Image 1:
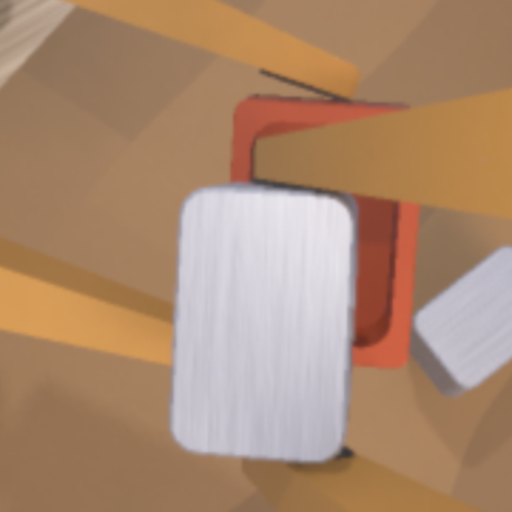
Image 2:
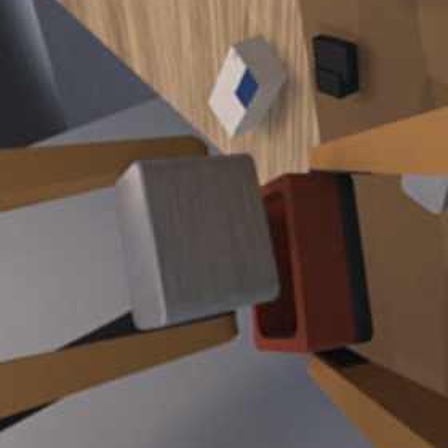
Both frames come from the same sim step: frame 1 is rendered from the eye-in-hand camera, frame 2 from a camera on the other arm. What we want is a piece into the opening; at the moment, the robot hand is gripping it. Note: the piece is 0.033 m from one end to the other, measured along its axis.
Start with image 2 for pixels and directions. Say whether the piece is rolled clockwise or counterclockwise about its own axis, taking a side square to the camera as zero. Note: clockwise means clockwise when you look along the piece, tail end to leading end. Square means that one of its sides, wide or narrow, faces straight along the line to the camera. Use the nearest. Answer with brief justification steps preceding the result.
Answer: Across its leading end, its midline runs from (233, 164) to (260, 299)
Square to the camera, that would run from (236, 162) to (257, 299)
So it's rolled about 6° counterclockwise
Answer: counterclockwise
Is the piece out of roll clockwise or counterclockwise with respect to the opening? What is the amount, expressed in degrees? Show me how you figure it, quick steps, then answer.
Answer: Across its leading end, its midline runs from (233, 164) to (260, 299)
Matched to the opening, that would run from (234, 163) to (259, 299)
So it's rolled about 1° counterclockwise
Answer: counterclockwise, 1°
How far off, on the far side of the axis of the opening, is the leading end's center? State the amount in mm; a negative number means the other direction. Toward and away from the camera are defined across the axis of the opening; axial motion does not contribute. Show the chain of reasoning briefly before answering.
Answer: Leading end at (246, 230), opening at (270, 265)
Gap along the axis ≈ 9.8 mm
Pushed straight in, it lands at (276, 228)
Its miss has a component of 8.1 px to the near side
Scale that way ≈ 1.34 px/mm
Offset = 8.1 / 1.34 = 6.0 mm
Answer: -6.0
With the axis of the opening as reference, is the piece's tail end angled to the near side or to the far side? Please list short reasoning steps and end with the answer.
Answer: Leading end at (246, 230)
30 mm back along its center line: (148, 246)
If it were straight, that would be at (145, 235)
The difference has a component of 1.8 px to the near side
At about 0.85 px/mm, that's 1.8 / 0.85 = 2.1 mm
Its tail end leans asin(2.1 / 30) = 4° that way, so its leading end points to the far side
Answer: near side
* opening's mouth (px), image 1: (321, 235)
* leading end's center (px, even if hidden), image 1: (280, 296)
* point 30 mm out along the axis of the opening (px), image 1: (321, 267)
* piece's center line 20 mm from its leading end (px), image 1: (269, 312)
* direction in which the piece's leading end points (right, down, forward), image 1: [0.12, 0.04, 0.99]
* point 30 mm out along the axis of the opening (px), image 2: (175, 273)
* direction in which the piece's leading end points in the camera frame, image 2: [0.82, -0.08, 0.56]
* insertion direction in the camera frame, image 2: [0.87, 0.01, 0.49]
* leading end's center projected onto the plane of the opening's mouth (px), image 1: (282, 284)
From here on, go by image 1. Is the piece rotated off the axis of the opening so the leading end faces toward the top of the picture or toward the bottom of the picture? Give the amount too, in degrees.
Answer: down, 6°
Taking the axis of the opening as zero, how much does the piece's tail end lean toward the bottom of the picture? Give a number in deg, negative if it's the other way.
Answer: -6
